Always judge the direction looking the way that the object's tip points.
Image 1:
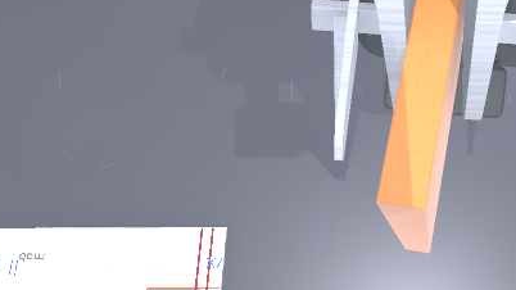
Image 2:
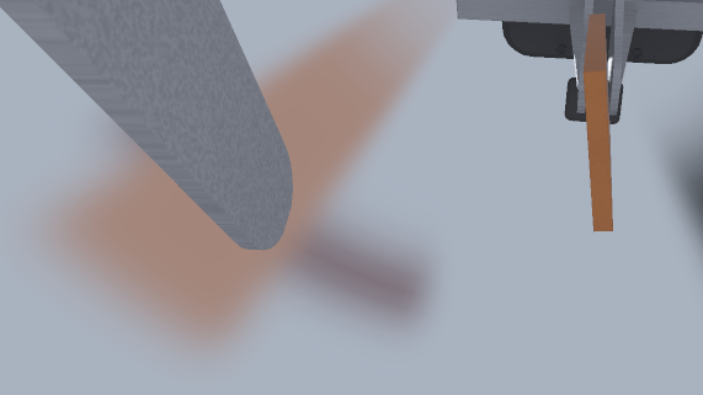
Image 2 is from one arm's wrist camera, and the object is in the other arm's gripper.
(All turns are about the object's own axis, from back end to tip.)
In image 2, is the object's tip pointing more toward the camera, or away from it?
toward
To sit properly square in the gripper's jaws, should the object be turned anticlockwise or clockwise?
anticlockwise
